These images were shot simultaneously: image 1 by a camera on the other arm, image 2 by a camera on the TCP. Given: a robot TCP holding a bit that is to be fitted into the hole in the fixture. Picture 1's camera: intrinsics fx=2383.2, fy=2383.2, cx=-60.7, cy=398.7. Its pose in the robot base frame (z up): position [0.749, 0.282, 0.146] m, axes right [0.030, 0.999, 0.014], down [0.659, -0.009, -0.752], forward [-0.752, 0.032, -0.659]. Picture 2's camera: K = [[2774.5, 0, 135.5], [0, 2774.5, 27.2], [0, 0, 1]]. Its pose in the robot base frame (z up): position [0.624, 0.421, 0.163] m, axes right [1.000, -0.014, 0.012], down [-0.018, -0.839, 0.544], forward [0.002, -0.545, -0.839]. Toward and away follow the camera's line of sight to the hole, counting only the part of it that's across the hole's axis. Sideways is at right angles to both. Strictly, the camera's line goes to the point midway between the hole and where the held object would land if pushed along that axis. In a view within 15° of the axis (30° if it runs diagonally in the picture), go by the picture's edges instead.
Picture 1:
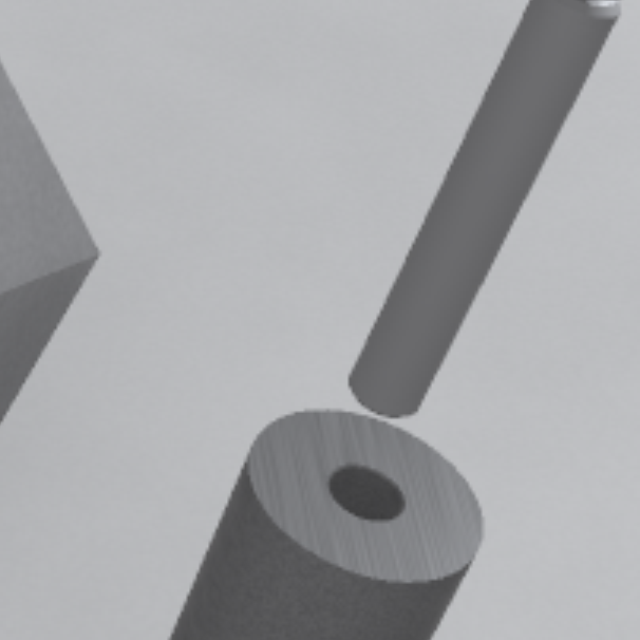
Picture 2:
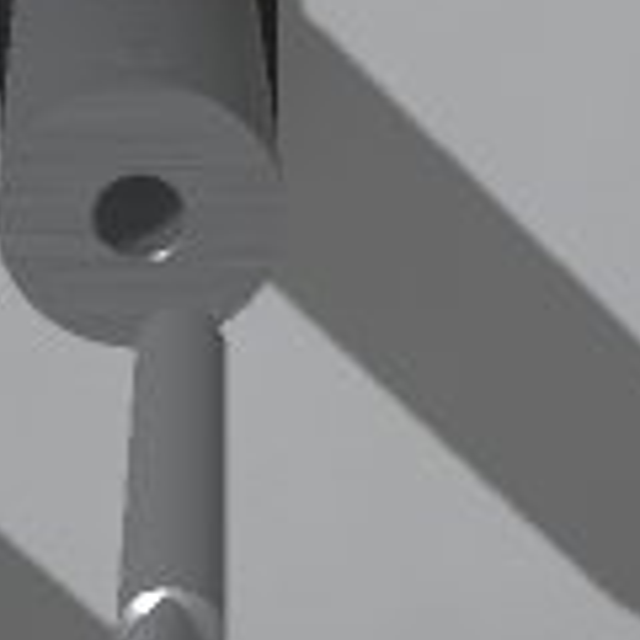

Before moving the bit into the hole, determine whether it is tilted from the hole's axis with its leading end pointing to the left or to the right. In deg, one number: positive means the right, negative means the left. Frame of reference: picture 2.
2

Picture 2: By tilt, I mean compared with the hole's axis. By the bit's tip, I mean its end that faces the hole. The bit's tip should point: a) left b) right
a

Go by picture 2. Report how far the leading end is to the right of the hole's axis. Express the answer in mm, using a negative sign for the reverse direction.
2.2

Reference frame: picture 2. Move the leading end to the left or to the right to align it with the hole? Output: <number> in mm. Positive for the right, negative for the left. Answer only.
-2.2

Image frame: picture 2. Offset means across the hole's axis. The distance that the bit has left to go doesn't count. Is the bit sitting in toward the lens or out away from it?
out

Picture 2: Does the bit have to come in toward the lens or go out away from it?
in

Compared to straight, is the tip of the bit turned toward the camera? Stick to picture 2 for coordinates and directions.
No
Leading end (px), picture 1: x=381, y=397
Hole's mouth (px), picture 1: x=366, y=492
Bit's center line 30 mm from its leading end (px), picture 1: x=563, y=28
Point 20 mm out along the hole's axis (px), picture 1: x=466, y=281
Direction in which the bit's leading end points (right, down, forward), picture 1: [-0.26, 0.76, 0.60]
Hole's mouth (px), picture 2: x=139, y=218
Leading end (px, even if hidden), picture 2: x=181, y=344
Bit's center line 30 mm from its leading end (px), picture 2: x=171, y=611
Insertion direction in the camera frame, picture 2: [-0.01, -0.36, 0.93]
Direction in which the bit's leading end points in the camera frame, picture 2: [0.03, -0.32, 0.95]
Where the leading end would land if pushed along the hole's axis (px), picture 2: x=177, y=264
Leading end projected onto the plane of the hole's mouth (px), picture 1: x=330, y=508
